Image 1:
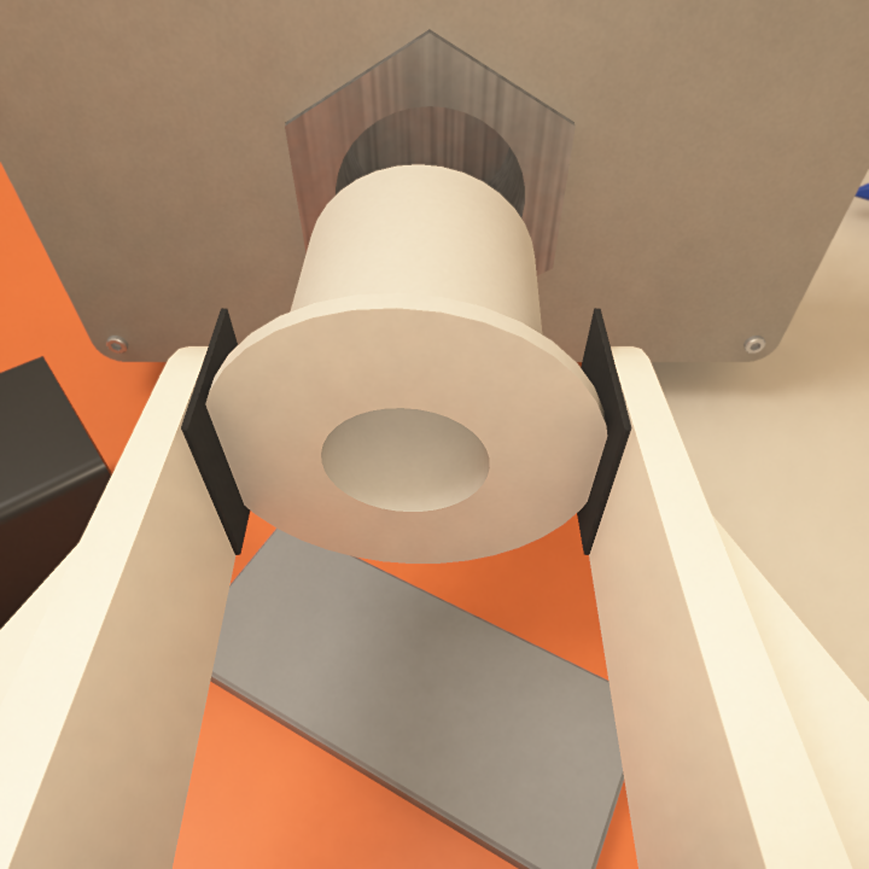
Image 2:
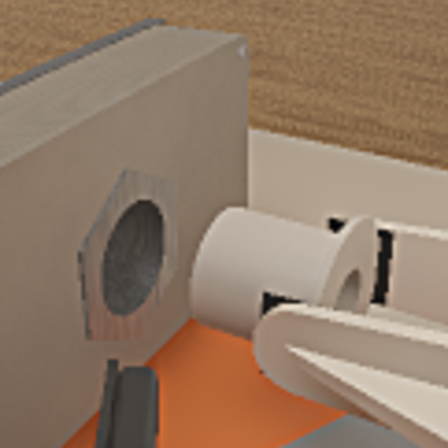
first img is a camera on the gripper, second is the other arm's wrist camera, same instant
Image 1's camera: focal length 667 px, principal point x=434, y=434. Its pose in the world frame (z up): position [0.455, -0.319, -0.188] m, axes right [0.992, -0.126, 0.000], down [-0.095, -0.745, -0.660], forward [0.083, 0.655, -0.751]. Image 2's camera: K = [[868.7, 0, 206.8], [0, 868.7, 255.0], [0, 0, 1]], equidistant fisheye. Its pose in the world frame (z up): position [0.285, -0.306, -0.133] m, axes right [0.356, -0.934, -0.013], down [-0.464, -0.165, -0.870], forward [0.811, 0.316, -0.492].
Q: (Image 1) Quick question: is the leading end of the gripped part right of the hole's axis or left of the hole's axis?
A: Left

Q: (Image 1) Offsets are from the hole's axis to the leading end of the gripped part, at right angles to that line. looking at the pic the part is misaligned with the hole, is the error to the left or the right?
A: to the left

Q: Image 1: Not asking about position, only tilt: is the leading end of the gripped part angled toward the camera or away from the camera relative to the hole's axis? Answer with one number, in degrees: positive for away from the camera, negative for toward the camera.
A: -1

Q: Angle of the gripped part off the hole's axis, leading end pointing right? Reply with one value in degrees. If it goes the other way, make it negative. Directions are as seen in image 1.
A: 2

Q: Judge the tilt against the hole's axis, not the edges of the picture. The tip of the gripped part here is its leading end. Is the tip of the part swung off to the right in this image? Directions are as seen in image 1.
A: Yes.

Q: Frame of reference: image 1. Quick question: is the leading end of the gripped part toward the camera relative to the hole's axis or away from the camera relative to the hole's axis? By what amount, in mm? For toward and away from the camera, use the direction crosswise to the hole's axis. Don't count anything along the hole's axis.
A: Toward, 5 mm

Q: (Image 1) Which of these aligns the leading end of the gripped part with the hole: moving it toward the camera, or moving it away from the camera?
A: Away

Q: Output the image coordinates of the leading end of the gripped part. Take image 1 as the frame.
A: x=421, y=271

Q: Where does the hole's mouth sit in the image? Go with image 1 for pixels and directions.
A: x=430, y=203

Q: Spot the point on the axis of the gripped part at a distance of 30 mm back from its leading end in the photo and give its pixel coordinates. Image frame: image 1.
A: x=407, y=436

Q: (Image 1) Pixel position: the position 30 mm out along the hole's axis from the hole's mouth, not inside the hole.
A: x=429, y=313

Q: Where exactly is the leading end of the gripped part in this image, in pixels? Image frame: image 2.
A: x=222, y=266

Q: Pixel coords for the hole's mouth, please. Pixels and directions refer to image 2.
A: x=135, y=258

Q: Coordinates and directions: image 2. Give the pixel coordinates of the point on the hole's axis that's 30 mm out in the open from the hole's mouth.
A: x=234, y=284

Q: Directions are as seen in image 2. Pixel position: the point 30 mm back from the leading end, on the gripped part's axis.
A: x=331, y=299

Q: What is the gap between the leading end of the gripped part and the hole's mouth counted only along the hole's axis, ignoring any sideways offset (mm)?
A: 27 mm

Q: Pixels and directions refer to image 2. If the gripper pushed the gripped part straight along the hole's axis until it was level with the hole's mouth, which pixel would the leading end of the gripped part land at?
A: x=131, y=243

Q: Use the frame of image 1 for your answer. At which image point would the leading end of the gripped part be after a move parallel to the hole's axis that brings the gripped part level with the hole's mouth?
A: x=423, y=175
